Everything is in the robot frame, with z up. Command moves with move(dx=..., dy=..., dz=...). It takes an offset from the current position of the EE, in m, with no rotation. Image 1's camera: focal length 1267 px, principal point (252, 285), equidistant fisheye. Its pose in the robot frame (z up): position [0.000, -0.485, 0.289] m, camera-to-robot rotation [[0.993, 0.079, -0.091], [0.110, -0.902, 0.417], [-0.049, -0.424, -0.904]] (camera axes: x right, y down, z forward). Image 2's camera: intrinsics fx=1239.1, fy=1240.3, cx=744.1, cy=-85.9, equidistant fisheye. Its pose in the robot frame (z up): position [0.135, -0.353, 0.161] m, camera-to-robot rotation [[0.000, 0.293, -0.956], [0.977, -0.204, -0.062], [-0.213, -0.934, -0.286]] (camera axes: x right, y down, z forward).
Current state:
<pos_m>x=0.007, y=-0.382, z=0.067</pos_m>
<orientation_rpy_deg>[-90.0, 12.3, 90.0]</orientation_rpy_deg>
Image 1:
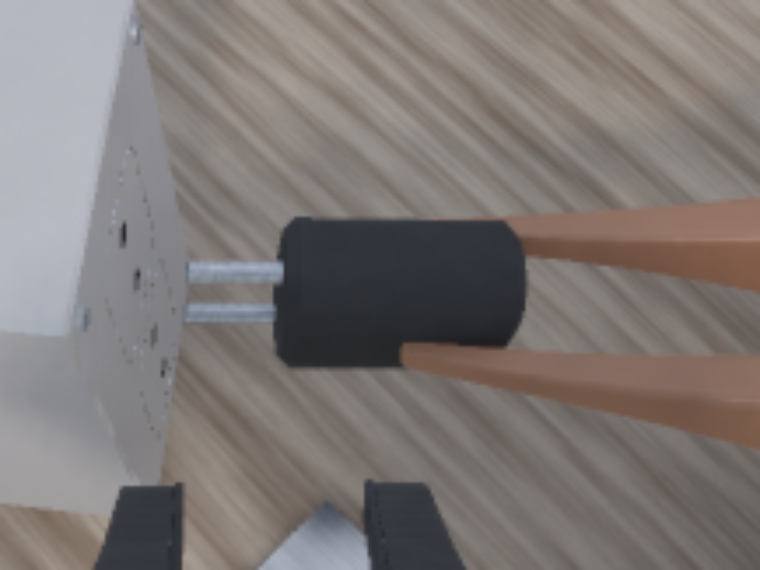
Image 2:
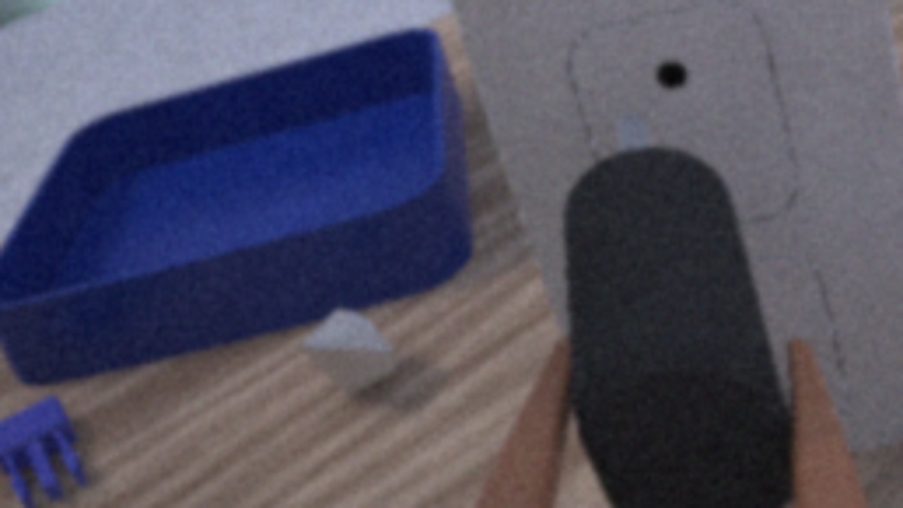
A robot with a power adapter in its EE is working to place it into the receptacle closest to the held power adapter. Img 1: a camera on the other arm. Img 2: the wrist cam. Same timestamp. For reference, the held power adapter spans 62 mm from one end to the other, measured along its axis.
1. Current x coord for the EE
0.007
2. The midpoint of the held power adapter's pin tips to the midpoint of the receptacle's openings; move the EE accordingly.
move(dx=-0.011, dy=0.006, dz=0.001)
